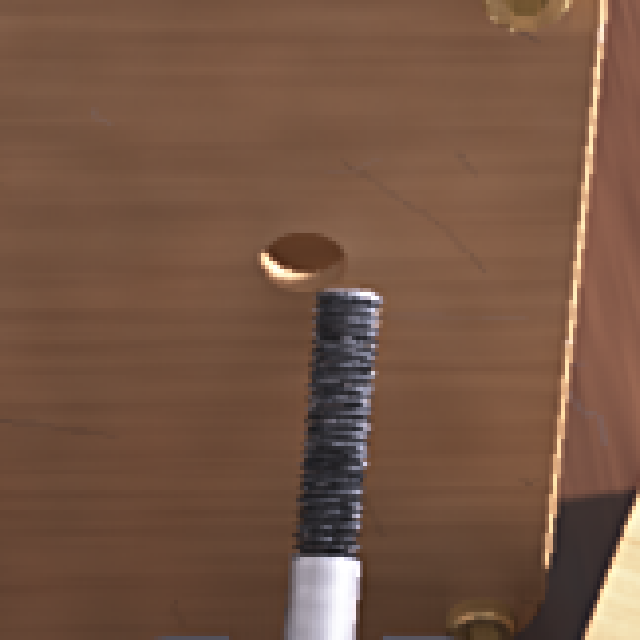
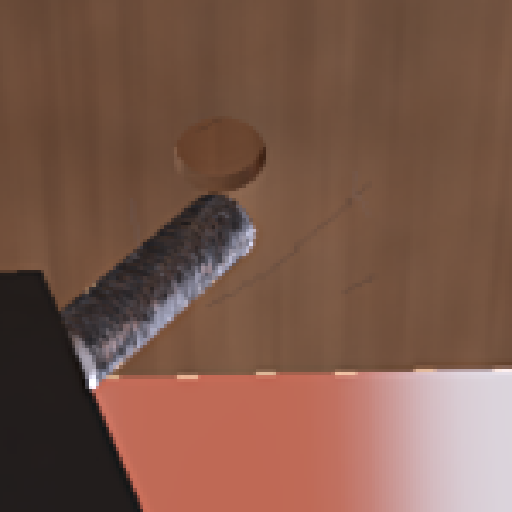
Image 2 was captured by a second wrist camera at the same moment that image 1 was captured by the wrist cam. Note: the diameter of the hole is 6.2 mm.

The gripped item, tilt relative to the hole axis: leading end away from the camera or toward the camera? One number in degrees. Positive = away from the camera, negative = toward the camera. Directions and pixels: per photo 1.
-33
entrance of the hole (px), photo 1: [304, 262]
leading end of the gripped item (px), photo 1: [349, 295]
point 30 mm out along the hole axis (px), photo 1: [301, 605]
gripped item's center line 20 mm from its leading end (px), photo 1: [323, 578]
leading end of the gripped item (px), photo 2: [223, 224]
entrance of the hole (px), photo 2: [220, 155]
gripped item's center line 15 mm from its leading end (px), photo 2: [97, 331]
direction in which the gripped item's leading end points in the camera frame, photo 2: [0.60, -0.42, 0.69]
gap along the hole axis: 3.4 mm
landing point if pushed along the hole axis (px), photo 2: [221, 194]
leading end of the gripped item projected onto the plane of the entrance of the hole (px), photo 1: [349, 261]
